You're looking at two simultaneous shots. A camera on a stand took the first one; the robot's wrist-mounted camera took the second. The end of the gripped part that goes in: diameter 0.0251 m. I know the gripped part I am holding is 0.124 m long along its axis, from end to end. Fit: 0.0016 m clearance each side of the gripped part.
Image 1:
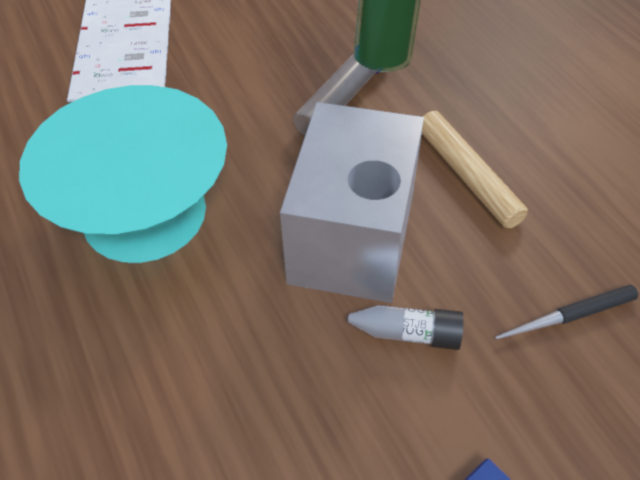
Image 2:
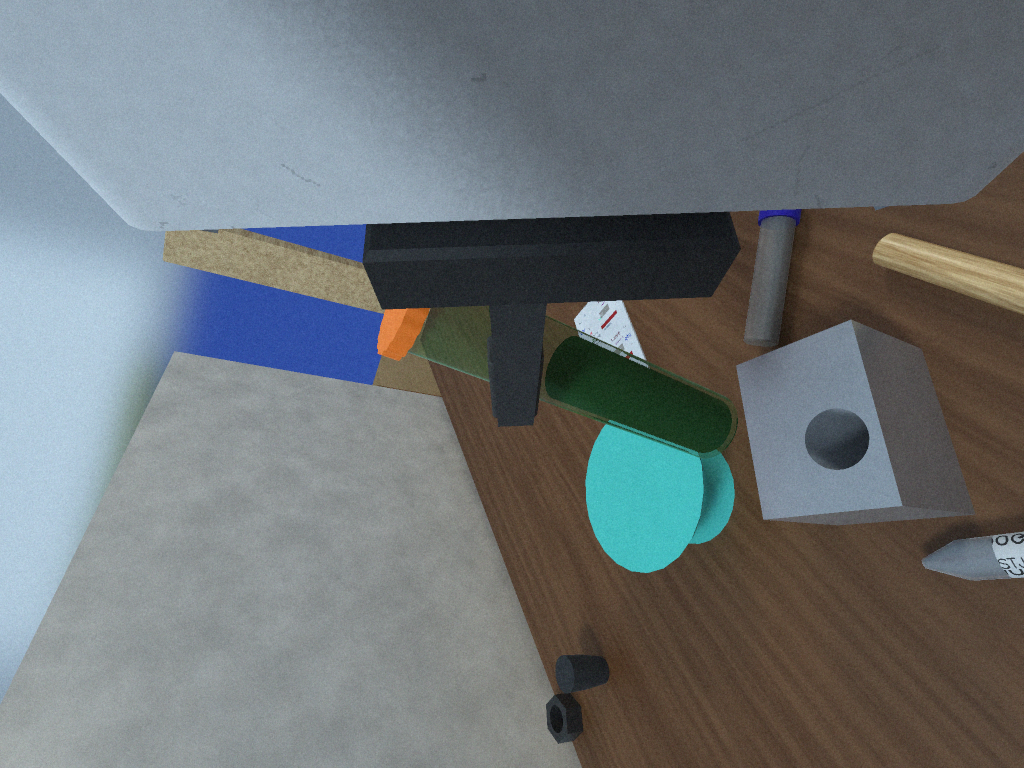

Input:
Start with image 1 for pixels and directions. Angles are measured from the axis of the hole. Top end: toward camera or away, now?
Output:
away
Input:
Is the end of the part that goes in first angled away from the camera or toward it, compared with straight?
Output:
toward
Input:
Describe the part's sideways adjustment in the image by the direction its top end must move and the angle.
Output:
Left, 3°
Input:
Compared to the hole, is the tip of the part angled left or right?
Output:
Left.
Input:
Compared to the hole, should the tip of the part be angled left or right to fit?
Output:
Right.
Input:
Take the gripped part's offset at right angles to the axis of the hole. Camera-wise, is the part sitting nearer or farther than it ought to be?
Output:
nearer
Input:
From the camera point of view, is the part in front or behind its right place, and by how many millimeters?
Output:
In front, 6.1 mm
